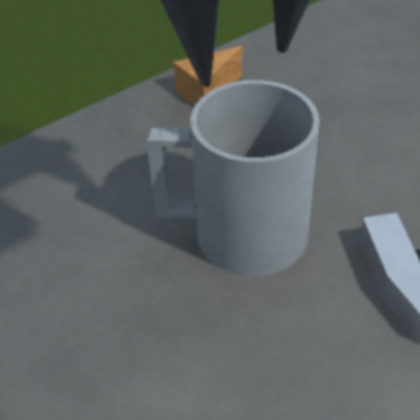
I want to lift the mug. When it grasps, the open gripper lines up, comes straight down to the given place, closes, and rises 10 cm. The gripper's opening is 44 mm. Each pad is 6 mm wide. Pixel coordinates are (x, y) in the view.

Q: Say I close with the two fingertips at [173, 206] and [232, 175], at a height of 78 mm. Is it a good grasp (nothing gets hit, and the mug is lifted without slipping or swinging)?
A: Yes.
